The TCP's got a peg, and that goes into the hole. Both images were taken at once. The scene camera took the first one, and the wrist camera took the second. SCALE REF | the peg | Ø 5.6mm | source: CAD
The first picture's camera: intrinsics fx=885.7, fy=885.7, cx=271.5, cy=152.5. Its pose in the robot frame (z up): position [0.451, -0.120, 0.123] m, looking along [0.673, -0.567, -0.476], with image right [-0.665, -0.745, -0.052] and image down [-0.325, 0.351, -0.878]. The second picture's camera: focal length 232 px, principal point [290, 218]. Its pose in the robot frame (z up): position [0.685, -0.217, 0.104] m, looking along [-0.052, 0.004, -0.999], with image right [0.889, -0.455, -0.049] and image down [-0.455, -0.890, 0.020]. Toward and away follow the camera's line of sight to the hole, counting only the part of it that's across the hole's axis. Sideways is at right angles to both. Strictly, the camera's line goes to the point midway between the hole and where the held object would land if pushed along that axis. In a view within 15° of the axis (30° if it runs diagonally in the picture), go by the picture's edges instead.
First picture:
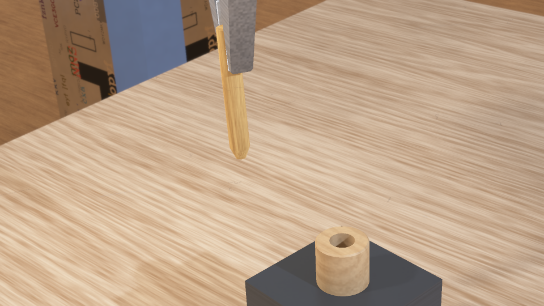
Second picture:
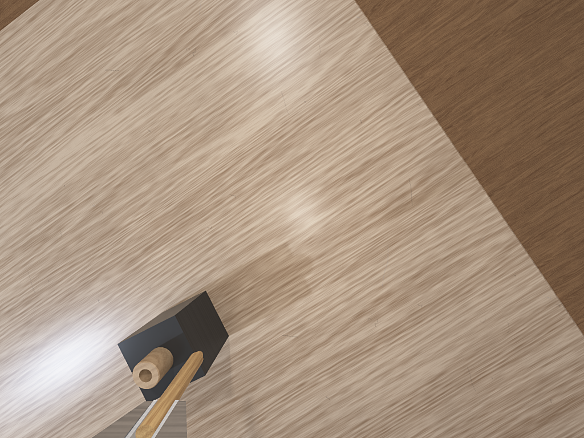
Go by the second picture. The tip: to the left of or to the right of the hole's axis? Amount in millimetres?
Right, 12.2 mm
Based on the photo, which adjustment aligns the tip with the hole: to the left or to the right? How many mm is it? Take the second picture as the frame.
Left, 12.2 mm
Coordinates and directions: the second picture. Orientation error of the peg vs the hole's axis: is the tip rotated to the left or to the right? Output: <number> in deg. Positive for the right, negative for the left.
-1.4
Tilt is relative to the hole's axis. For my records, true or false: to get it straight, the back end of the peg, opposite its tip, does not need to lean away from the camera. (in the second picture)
False
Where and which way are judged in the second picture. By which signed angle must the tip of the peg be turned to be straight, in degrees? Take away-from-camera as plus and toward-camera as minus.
-2.7°
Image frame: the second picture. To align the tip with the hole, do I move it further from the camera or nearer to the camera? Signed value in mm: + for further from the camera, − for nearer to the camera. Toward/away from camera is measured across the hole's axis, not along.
34.4
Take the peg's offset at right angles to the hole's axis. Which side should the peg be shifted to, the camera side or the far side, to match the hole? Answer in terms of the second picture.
The far side, 34.4 mm.
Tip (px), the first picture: [241, 157]
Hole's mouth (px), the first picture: [342, 240]
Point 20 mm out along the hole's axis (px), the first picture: [340, 171]
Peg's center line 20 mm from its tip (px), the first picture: [233, 89]
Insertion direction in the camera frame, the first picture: [0.05, 0.88, 0.48]
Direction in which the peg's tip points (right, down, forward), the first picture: [0.08, 0.90, 0.44]
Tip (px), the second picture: [199, 354]
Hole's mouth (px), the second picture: [145, 375]
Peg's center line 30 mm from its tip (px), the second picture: [160, 413]
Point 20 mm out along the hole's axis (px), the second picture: [111, 410]
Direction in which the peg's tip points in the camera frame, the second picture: [0.00, 0.00, 1.00]
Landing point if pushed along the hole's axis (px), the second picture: [209, 340]
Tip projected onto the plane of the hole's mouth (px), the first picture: [243, 191]
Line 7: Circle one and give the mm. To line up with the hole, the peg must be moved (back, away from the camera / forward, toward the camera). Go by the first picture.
Forward, toward the camera, 26.3 mm
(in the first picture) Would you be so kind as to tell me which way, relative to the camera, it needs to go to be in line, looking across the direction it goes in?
Toward the camera
